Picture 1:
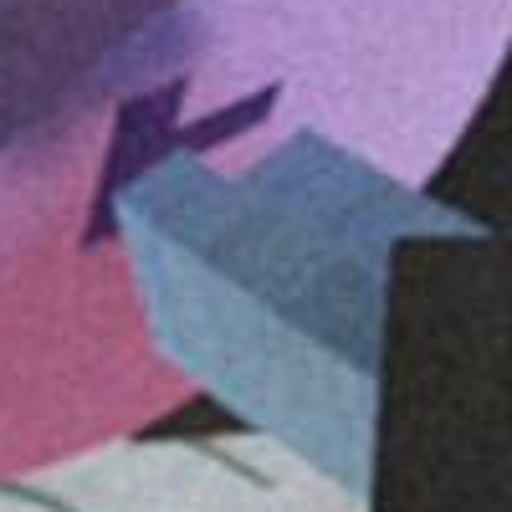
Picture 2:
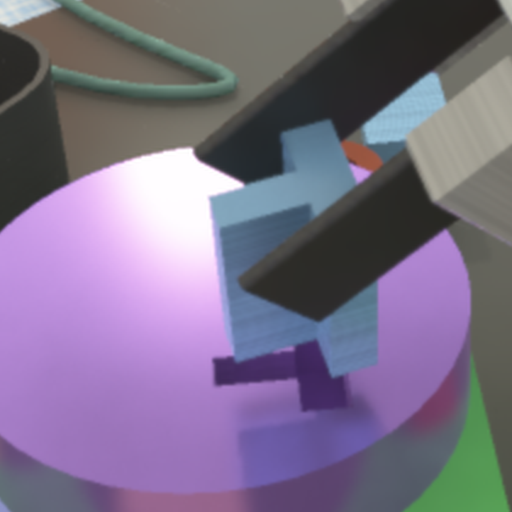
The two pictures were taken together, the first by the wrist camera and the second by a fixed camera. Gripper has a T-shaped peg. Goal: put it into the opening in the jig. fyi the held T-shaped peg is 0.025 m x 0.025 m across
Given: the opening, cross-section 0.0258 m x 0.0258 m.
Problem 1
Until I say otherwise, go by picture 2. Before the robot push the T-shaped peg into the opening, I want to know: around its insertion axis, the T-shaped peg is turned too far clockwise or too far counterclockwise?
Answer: Too far counterclockwise
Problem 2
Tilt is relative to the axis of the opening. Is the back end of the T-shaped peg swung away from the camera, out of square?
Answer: No
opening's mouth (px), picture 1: [190, 140]
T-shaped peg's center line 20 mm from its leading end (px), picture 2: [289, 269]
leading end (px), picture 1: [225, 211]
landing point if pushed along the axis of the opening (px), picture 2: [296, 364]
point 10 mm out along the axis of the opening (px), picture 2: [276, 327]
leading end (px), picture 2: [293, 328]
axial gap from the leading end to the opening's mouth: 9 mm
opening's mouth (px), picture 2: [279, 365]
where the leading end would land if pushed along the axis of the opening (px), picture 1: [168, 151]
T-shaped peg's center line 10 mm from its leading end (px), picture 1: [296, 259]
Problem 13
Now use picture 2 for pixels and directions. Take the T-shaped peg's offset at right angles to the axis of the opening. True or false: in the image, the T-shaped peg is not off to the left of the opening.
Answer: True
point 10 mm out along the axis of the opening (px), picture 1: [252, 204]
